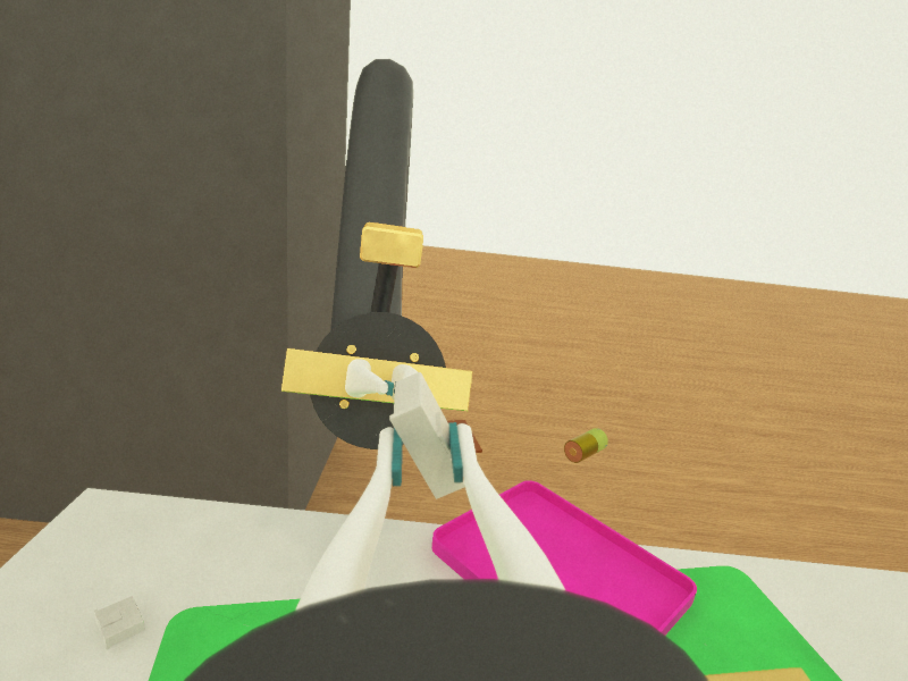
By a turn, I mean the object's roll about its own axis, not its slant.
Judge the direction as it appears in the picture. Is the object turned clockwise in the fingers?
no
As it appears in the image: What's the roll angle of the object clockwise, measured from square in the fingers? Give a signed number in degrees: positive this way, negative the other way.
-23.3
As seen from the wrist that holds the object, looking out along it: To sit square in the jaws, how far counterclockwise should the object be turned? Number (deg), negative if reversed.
-23.3
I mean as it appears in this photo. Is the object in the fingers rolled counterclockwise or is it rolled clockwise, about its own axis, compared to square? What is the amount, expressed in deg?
23.3° counterclockwise
